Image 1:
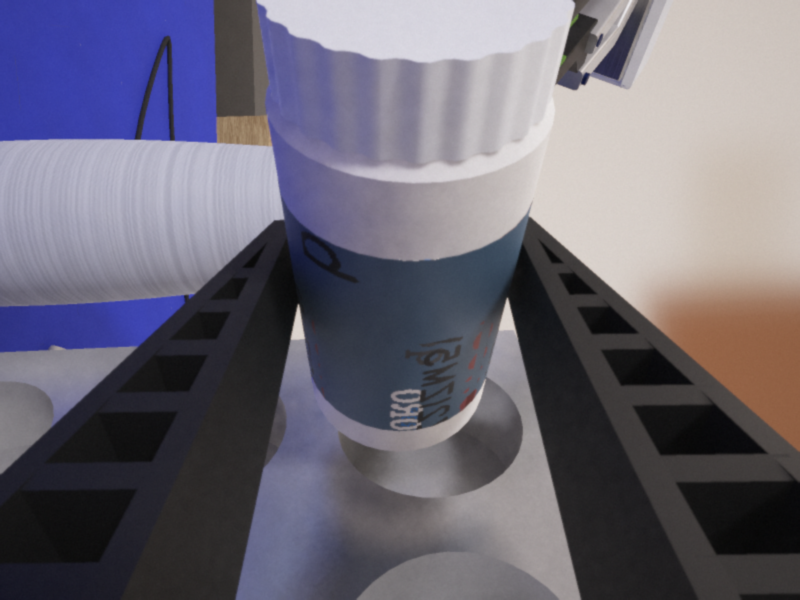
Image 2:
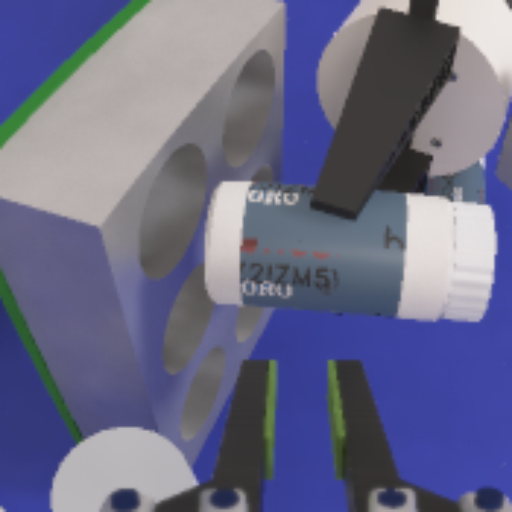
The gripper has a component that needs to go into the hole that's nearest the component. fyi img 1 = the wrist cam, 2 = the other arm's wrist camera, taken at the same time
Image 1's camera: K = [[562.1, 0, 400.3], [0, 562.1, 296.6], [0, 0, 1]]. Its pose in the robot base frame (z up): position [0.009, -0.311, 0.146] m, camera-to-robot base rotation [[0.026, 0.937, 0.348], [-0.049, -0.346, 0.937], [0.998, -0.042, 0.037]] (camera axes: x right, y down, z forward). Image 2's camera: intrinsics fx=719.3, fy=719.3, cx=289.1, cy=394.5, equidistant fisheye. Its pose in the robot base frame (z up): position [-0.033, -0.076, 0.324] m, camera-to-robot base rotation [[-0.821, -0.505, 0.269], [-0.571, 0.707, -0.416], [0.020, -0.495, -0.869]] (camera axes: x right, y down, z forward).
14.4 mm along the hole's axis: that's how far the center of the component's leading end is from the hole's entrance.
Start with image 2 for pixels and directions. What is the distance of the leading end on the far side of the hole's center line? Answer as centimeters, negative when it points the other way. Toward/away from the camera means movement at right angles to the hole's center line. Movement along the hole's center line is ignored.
0.56
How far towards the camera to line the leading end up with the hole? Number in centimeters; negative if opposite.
0.56
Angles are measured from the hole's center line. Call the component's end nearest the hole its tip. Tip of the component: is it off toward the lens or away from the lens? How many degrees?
Toward the lens, 9.2°
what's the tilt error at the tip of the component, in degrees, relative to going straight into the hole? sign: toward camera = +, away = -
+9.2°
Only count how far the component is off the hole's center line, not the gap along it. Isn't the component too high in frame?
No
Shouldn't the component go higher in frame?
Yes
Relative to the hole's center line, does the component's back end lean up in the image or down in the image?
up
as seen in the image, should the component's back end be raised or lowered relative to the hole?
it should be lowered.
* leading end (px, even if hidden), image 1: (397, 376)
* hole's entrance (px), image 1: (429, 420)
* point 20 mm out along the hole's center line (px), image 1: (430, 358)
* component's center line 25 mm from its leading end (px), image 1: (400, 309)
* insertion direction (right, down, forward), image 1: [0.01, 0.84, 0.54]
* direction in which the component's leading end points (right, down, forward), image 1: [-0.03, 0.65, 0.76]
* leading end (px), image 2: (215, 241)
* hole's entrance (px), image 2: (174, 212)
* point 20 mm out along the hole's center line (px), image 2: (231, 229)
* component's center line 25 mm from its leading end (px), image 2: (292, 246)
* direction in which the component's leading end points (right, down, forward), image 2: [-0.99, -0.08, 0.06]
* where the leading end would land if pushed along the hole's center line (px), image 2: (176, 229)
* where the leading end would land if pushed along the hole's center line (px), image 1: (398, 420)
